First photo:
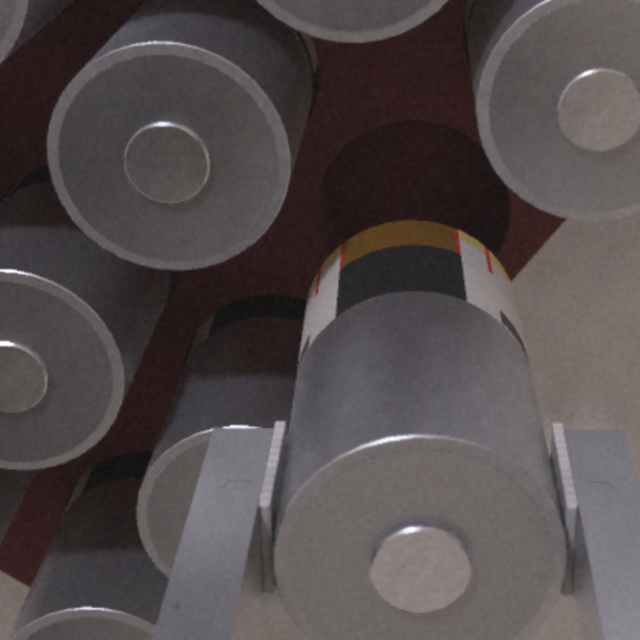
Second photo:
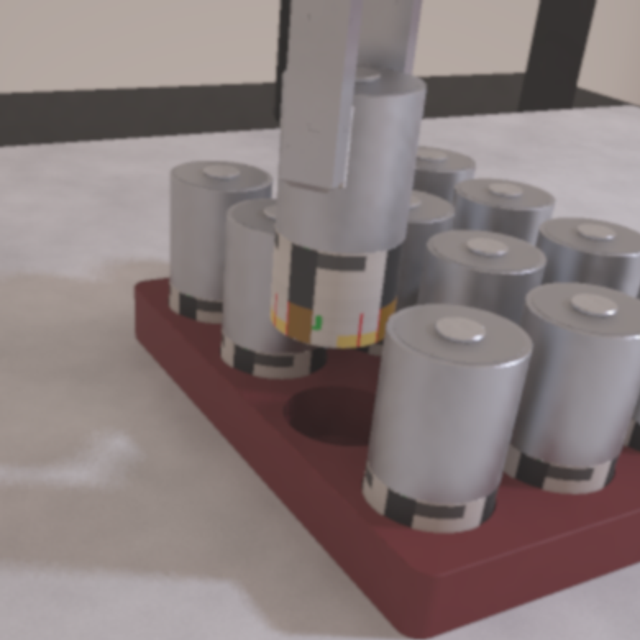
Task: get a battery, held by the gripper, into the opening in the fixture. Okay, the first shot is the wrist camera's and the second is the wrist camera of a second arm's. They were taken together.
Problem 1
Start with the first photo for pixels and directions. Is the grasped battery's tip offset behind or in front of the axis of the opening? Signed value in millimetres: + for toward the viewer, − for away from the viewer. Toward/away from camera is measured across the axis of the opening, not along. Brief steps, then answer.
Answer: The first photo: tip at (411, 316), opening at (413, 212)
The second photo: tip at (331, 320), opening at (342, 414)
Let g be the gap along the axis, d the offset away from the first photo's camera, and s the offset to the right in the first photo
s ≈ 0.0 mm
In the first photo it looks 16.2 mm out along the axis: 0.38 g + 0.93 d = 16.2
In the second photo it looks 24.8 mm out along the axis: 0.87 g + 0.16 d - 0.47 s = 24.8
Solving: g = 27.4 mm, d = 6.2 mm
=> -6.2
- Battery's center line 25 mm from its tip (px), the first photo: (414, 398)
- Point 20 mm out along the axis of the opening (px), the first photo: (412, 259)
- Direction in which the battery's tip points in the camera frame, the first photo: [-0.03, -0.35, 0.93]
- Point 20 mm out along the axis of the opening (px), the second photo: (350, 350)
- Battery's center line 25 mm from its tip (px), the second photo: (340, 229)
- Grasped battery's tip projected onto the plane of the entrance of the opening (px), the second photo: (322, 408)
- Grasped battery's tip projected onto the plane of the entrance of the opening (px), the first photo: (412, 246)
